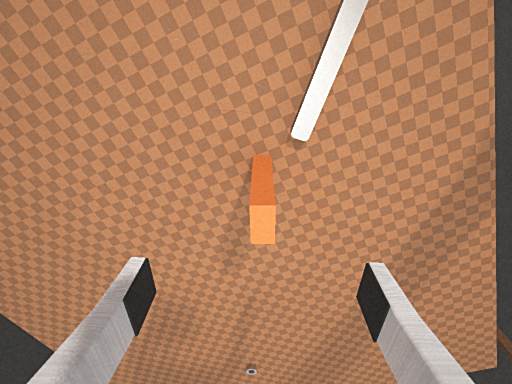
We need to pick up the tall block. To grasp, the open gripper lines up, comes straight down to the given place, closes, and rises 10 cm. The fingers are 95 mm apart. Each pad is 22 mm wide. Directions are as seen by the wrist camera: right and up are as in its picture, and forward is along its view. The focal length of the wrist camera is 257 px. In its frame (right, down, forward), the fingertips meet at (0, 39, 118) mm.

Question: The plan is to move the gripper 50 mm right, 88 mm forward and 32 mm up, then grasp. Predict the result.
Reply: A finger hits the tall block on the way in.

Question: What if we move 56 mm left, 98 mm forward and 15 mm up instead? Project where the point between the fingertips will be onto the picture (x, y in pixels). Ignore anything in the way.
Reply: (188, 220)

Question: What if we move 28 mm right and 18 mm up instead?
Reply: (316, 238)

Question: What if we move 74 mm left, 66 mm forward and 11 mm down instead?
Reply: (152, 262)

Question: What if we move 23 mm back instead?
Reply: (256, 298)
